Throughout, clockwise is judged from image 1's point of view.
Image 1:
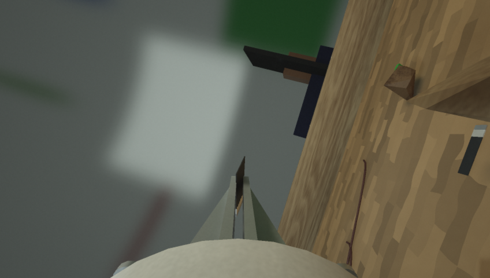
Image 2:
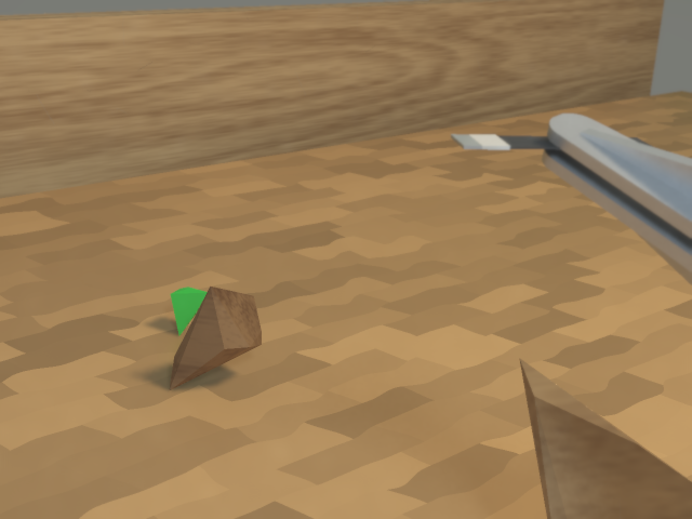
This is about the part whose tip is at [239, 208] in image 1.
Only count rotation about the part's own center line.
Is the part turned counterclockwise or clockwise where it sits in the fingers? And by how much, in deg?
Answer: 19 degrees clockwise
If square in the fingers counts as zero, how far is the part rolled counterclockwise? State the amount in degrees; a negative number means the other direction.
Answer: -19
